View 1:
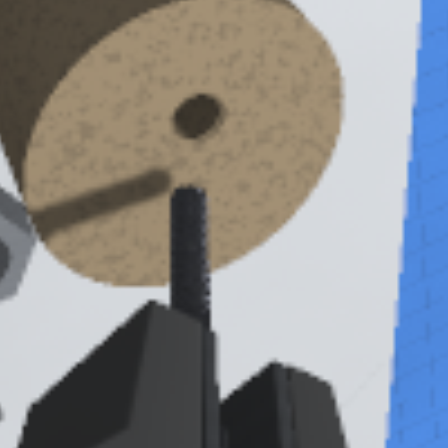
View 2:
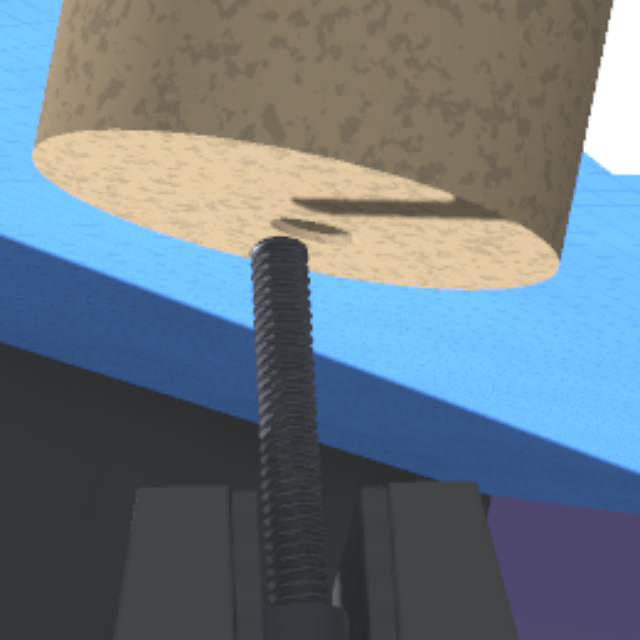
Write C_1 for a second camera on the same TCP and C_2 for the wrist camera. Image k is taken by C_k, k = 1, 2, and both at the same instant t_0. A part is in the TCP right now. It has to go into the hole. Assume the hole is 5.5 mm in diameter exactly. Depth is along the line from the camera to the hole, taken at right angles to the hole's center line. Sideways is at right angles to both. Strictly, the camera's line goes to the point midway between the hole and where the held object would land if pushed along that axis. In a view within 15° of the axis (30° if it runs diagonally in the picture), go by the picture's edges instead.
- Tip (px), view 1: (189, 196)
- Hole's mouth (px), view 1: (197, 120)
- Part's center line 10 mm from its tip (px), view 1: (189, 276)
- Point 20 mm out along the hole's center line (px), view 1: (283, 246)
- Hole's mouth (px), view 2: (314, 232)
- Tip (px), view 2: (279, 249)
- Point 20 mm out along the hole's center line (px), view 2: (259, 508)
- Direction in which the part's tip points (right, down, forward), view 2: [-0.05, -0.96, 0.29]
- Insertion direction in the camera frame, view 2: [0.20, -0.98, -0.02]
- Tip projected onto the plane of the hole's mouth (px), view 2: (288, 204)
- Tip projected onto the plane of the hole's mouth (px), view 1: (178, 178)

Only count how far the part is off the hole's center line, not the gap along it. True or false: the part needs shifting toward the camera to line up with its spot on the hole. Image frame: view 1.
True

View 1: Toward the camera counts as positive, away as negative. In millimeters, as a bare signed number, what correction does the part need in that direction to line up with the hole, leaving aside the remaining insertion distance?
5.4

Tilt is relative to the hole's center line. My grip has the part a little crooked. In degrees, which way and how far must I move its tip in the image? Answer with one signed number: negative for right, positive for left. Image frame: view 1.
23°

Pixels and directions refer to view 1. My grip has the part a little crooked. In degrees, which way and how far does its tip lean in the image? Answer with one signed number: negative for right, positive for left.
-23°

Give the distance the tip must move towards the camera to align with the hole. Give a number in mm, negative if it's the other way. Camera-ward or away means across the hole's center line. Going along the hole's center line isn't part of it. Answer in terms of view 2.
-7.0

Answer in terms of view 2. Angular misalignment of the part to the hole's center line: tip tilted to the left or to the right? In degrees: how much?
Left, 13°

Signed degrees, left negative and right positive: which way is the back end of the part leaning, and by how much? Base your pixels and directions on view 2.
+13°
